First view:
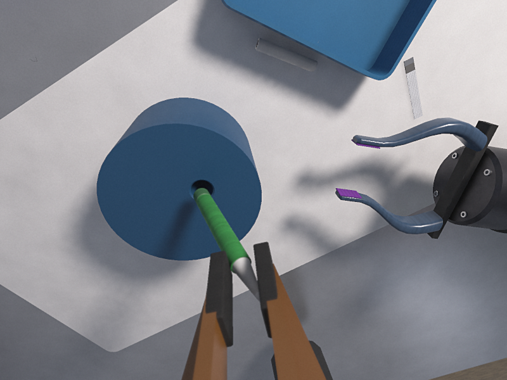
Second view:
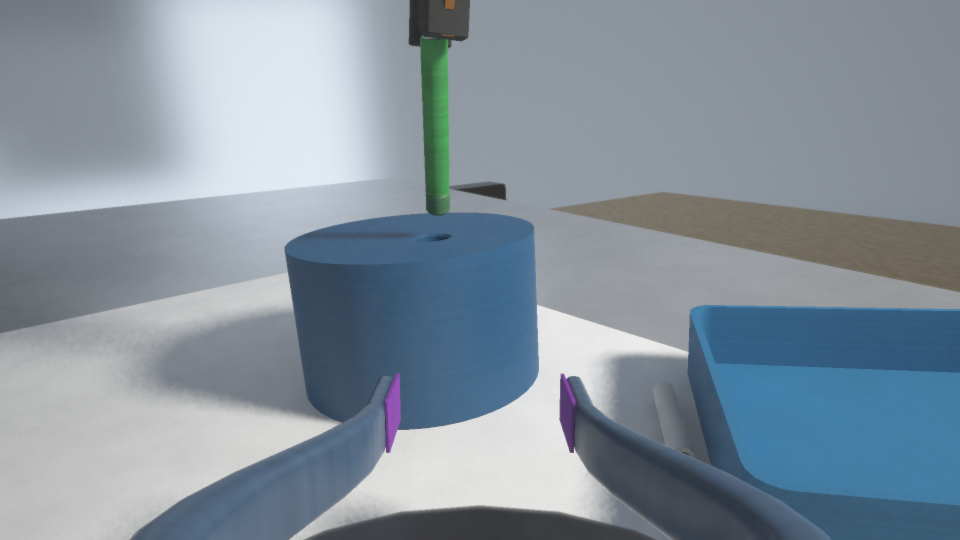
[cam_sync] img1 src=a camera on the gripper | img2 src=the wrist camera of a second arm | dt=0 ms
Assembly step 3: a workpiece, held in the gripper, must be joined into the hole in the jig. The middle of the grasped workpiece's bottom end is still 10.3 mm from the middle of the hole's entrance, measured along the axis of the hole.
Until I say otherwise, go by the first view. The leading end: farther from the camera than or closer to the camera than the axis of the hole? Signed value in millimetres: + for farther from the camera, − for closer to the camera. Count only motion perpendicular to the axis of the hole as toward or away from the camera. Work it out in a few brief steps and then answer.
The first view: leading end at (200, 194), hole at (201, 190)
The second view: leading end at (438, 211), hole at (431, 237)
Let g be the gap along the axis, d the offset away from the first view's camera, and s the offset to the right in the first view
s ≈ -0.6 mm
In the first view it looks 2.3 mm out along the axis: 0.51 g + 0.86 d = 2.3
In the second view it looks 10.1 mm out along the axis: 0.98 g + 0.01 d - 0.2 s = 10.1
Solving: g = 10.2 mm, d = -3.4 mm
Final answer: -3.4

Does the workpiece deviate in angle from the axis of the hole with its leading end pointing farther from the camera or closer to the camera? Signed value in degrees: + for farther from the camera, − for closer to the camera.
4

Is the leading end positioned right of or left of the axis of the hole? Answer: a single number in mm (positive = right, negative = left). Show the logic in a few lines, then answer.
Leading end at (200, 194), hole at (201, 190)
Gap along the axis ≈ 10.3 mm
Pushed straight in, it lands at (201, 186)
Its miss has a component of 1.0 px left
Scale that way ≈ 1.6 px/mm
Offset = 1.0 / 1.6 = 0.6 mm
Final answer: -0.6

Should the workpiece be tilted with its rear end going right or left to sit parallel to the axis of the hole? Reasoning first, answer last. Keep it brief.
Leading end at (200, 194)
50 mm back along its center line: (228, 243)
If it were straight, that would be at (196, 251)
The difference has a component of 31.5 px right
At about 2.18 px/mm, that's 31.5 / 2.18 = 14.4 mm
Its rear end leans asin(14.4 / 50) = 17° that way, so its leading end points left
Final answer: left
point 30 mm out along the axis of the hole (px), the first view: (200, 218)
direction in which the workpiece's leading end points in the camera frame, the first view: [-0.41, -0.45, 0.80]
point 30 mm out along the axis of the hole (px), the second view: (425, 162)
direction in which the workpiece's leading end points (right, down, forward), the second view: [-0.02, 0.85, 0.53]
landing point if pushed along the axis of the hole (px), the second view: (440, 236)

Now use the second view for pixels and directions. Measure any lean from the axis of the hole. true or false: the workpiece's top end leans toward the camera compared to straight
true
